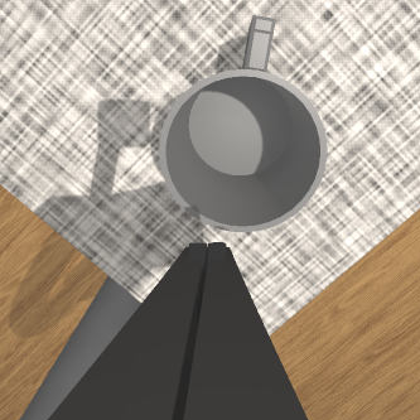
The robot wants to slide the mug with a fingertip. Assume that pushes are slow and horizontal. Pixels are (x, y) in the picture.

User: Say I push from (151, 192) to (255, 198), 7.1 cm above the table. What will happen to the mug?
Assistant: It slides, and turns counterclockwise by about 40° (seen from above).
